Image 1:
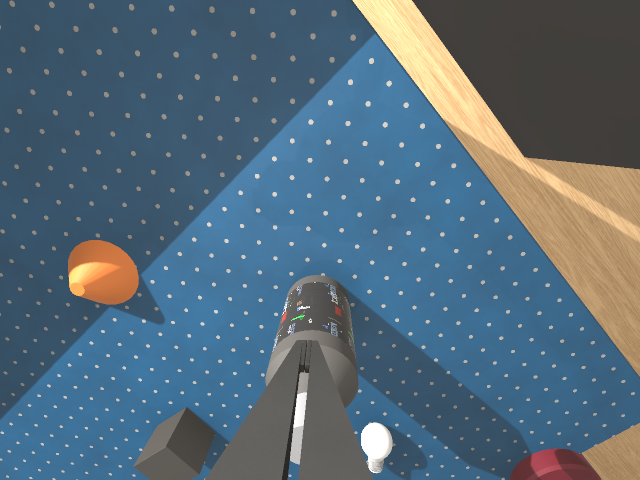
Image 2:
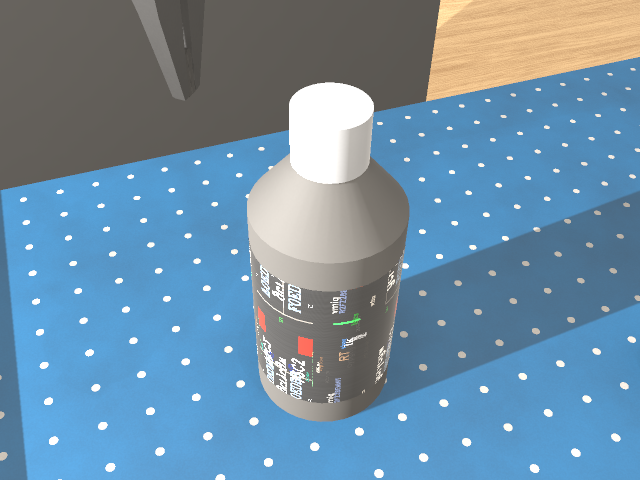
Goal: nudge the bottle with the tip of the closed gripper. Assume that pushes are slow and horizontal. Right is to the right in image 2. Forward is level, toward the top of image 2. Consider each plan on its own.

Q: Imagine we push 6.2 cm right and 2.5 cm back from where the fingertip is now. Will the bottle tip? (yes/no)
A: yes

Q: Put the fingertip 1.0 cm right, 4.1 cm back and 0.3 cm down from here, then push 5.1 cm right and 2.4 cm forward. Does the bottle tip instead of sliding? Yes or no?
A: Yes

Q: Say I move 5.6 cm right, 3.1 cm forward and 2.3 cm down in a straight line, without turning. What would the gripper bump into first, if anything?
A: Nothing
